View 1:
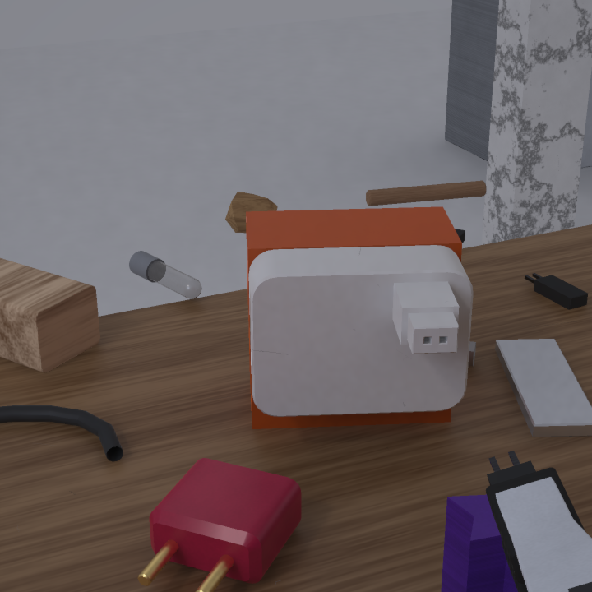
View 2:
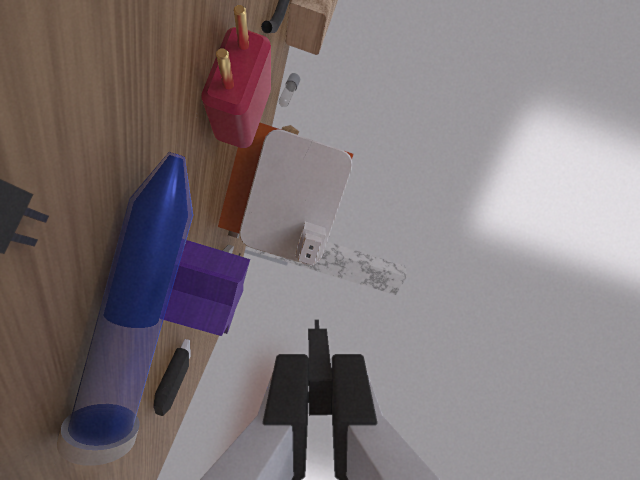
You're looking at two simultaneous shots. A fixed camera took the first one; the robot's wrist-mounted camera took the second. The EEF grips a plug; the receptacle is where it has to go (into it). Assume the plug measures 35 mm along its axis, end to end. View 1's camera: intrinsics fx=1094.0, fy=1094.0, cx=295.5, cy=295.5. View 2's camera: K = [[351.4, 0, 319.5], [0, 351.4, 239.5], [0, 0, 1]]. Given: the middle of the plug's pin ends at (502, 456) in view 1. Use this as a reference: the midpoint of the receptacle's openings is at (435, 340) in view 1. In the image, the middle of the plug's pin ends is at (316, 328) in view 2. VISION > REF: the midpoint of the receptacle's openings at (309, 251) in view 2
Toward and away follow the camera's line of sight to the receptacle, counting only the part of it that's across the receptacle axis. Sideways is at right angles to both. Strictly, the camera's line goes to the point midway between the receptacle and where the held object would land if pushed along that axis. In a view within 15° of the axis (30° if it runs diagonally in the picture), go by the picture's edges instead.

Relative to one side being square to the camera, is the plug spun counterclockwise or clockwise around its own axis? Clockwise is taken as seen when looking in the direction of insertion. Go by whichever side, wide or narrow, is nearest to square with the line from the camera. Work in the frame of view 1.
Clockwise

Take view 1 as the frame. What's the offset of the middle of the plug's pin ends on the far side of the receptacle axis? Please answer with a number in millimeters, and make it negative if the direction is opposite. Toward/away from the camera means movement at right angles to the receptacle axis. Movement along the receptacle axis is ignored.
-4.3

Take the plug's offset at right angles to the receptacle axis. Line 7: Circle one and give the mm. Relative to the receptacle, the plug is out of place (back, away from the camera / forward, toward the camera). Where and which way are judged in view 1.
Forward, toward the camera, 4.3 mm

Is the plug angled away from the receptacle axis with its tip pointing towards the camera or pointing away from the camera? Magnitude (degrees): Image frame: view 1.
Away, 2 degrees

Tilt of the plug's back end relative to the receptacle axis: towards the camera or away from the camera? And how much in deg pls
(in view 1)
Towards, 2 degrees

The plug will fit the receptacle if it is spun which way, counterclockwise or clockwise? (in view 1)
clockwise

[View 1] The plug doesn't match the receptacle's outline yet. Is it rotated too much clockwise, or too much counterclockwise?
It's rotated too much counterclockwise.
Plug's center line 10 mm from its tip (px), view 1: (511, 477)
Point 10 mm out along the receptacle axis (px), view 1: (441, 355)
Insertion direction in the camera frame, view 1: [-0.06, -0.42, 0.91]
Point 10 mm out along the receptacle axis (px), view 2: (309, 257)
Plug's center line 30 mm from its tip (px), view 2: (319, 384)
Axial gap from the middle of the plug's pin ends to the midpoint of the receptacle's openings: 76.2 mm
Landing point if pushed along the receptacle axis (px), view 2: (318, 260)
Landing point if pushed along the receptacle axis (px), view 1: (446, 323)
